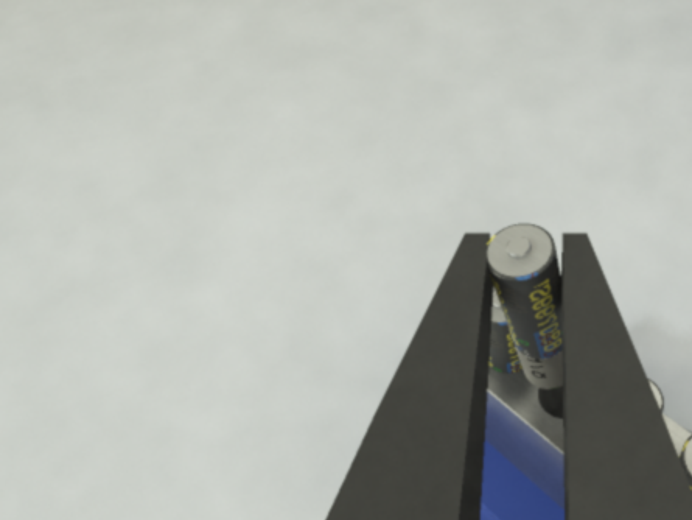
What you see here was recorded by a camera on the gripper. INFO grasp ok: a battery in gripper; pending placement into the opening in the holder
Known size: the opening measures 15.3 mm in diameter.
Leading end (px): x=550, y=364
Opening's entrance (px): x=564, y=393
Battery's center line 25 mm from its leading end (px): x=537, y=315
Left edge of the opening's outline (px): x=537, y=394
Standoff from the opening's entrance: 16.3 mm
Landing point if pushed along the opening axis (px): x=551, y=392
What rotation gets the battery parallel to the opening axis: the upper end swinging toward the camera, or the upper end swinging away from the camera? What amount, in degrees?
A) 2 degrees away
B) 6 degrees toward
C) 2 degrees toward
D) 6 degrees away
A
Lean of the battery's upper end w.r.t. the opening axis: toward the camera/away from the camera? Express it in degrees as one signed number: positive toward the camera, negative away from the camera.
2
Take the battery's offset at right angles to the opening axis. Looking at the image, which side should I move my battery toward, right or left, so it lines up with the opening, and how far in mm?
Right, 3.6 mm
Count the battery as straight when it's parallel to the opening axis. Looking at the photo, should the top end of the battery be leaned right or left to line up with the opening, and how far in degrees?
Right, 6°
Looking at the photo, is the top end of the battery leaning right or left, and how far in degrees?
Left, 6°
